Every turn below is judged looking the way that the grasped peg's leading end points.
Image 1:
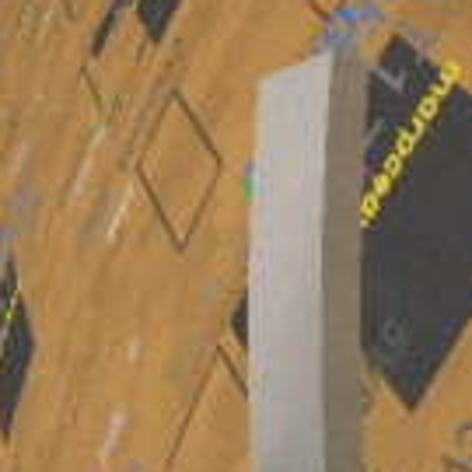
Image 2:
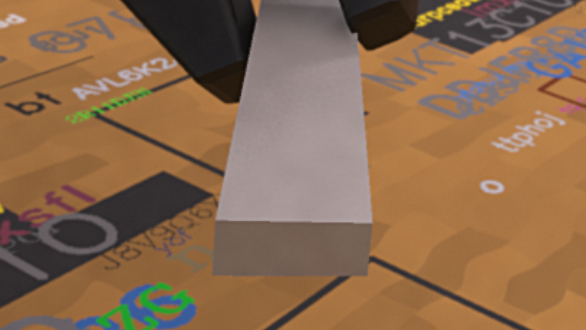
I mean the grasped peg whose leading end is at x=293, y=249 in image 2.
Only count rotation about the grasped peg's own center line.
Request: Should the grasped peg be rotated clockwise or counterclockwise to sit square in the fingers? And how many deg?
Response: 28 degrees clockwise
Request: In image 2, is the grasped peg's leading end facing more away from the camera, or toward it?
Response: Toward
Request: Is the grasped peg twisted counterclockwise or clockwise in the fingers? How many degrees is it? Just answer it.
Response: 28 degrees counterclockwise
